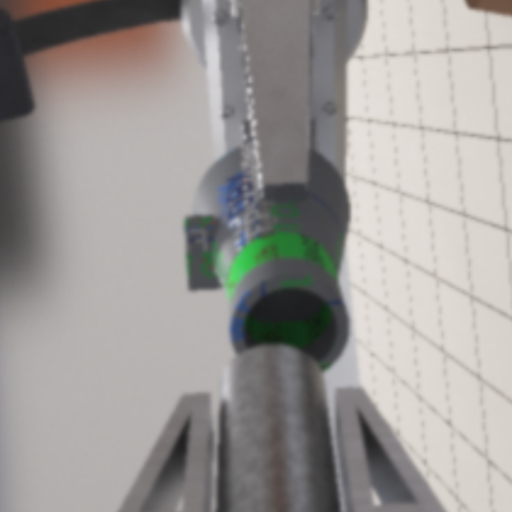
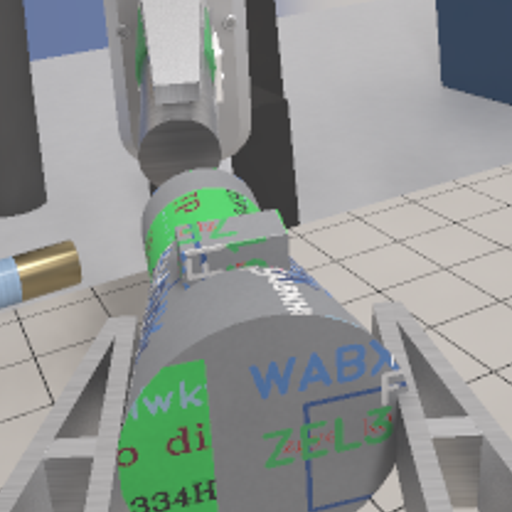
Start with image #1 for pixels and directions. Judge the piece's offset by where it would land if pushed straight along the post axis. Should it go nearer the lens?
Yes

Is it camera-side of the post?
No.

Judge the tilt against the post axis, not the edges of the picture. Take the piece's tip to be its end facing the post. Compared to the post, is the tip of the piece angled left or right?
Right.

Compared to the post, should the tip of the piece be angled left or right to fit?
Left.

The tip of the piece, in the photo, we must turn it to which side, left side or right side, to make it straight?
left

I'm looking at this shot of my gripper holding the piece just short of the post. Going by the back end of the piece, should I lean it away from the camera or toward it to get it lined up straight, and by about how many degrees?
Toward the camera, 7°

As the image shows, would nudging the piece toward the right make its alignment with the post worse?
Yes
